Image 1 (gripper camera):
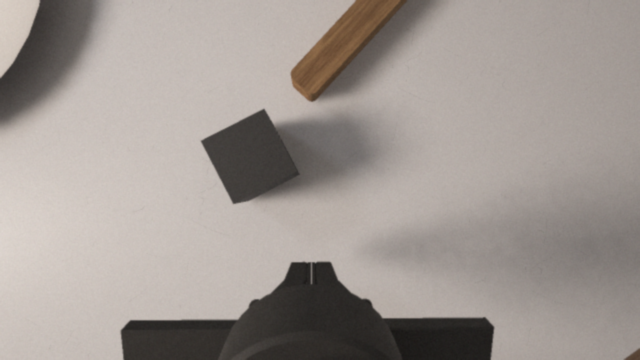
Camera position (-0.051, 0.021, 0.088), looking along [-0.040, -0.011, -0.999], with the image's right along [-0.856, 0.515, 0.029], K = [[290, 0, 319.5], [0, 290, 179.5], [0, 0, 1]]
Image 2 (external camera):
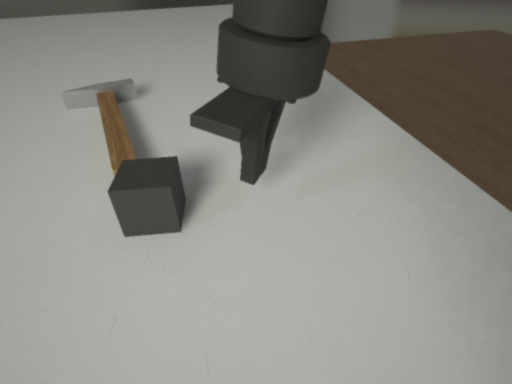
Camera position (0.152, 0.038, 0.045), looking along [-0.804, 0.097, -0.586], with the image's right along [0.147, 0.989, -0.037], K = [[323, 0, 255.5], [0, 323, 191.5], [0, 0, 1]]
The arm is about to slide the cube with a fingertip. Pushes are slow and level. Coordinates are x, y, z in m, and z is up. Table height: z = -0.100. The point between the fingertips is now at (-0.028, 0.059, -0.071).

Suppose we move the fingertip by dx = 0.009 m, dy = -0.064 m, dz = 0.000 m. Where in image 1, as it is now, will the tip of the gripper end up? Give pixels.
(235, 177)

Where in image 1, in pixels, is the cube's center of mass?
(255, 159)

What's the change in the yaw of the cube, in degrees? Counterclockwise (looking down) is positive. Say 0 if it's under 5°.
-33
